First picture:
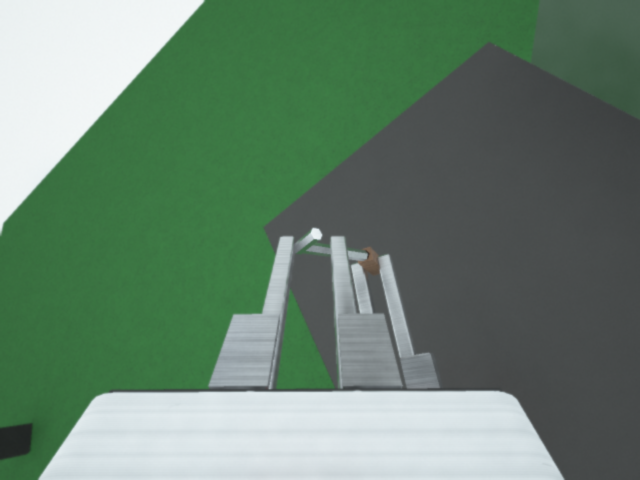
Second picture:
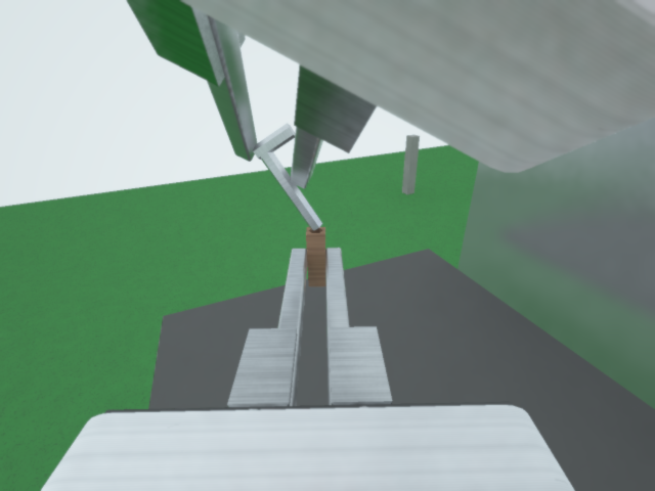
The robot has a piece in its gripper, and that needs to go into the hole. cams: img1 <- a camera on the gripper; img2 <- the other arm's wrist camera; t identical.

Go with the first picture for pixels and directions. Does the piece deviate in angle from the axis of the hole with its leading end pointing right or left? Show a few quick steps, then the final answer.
Leading end at (364, 255)
50 mm back along its center line: (308, 247)
If it were straight, that would be at (339, 232)
The difference has a component of 36.4 px left
At about 1.43 px/mm, that's 36.4 / 1.43 = 25.5 mm
Its back end leans asin(25.5 / 50) = 31° that way, so its leading end points right
So: Right
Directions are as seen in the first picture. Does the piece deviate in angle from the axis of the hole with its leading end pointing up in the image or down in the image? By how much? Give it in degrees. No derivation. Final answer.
Up, 4°
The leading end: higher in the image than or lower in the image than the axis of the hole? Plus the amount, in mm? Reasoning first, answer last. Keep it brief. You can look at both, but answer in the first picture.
Leading end at (364, 255), hole at (364, 255)
Gap along the axis ≈ 3.2 mm
Pushed straight in, it lands at (365, 257)
Its miss has a component of 2.2 px down in the image
Scale that way ≈ 1.24 px/mm
Offset = 2.2 / 1.24 = 1.8 mm
So: Lower, 1.8 mm
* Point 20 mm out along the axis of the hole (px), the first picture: (355, 246)
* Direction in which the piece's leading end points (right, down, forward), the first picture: [0.83, 0.14, 0.53]
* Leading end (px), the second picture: (317, 227)
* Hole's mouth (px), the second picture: (315, 230)
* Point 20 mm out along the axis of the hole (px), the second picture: (314, 200)
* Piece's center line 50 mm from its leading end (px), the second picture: (268, 158)
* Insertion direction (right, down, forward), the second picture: [0.01, 0.87, 0.49]
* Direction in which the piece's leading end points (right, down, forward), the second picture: [0.52, 0.74, 0.42]
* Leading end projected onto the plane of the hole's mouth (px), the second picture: (317, 231)
